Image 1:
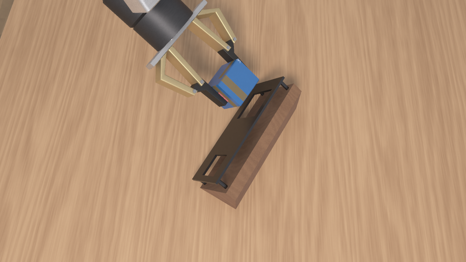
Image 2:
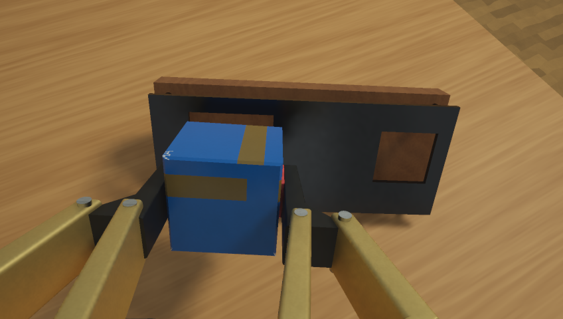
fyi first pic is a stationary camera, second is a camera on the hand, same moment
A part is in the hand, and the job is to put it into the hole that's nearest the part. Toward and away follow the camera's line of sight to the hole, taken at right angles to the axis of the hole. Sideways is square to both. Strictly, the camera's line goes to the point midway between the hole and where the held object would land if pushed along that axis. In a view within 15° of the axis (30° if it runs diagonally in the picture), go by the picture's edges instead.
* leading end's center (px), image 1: (241, 95)
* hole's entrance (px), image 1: (253, 104)
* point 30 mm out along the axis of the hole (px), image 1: (238, 89)
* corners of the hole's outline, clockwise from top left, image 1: (253, 93), (272, 88), (254, 116), (236, 118)
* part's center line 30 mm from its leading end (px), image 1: (225, 79)
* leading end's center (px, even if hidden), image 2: (234, 165)
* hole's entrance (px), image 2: (231, 152)
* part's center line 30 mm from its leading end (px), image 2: (226, 198)
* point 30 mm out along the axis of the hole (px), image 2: (225, 178)
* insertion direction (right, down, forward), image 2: [-0.02, -0.43, 0.90]
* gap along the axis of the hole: 23 mm
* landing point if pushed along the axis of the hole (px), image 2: (238, 147)
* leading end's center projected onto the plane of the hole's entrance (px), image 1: (253, 106)
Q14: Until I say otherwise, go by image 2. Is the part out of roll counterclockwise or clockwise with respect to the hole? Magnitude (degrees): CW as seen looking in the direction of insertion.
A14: clockwise, 1 deg
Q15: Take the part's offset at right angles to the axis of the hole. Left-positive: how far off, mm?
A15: -3 mm
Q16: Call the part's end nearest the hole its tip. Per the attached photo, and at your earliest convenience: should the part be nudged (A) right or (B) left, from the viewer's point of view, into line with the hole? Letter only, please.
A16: B
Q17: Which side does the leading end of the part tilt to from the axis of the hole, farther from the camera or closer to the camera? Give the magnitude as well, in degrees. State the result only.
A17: closer, 1 deg
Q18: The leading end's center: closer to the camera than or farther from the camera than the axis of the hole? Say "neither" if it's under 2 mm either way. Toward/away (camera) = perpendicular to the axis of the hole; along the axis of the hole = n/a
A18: closer
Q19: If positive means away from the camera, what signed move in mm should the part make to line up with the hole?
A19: +4 mm
